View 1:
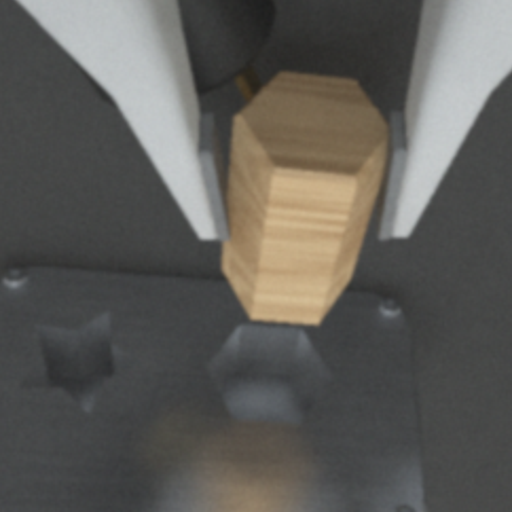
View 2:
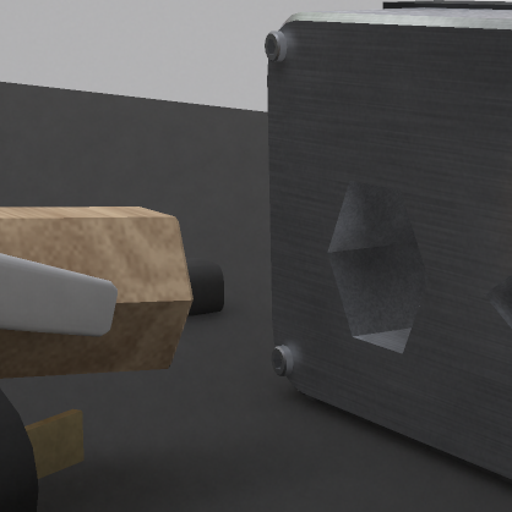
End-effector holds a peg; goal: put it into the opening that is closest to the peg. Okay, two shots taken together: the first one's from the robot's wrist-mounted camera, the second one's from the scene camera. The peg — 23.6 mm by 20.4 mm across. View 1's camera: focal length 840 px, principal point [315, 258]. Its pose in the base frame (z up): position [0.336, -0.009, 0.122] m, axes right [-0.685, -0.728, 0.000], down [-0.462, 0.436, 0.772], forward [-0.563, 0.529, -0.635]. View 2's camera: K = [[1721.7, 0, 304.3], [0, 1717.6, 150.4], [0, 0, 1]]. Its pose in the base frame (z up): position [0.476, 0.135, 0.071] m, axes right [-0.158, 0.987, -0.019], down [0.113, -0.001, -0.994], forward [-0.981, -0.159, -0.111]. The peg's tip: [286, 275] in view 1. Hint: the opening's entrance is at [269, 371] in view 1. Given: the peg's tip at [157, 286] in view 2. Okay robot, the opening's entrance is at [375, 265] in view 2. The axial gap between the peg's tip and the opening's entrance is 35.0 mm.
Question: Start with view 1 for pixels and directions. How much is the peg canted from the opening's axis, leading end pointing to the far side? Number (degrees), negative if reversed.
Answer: 5
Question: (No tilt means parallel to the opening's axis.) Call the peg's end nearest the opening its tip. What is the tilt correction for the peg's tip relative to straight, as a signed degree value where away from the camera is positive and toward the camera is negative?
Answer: -5°
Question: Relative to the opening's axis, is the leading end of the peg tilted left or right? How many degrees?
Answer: 1° left
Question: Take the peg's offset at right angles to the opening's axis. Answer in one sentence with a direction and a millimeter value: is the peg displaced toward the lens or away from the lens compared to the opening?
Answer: It is displaced 0.9 mm toward the lens.
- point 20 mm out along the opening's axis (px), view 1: [278, 318]
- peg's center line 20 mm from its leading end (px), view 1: [299, 208]
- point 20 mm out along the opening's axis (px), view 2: [255, 280]
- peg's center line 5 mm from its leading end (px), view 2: [124, 287]
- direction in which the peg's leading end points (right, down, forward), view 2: [0.87, 0.01, 0.50]
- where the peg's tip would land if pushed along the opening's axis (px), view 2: [375, 259]
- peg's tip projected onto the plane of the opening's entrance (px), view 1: [269, 375]
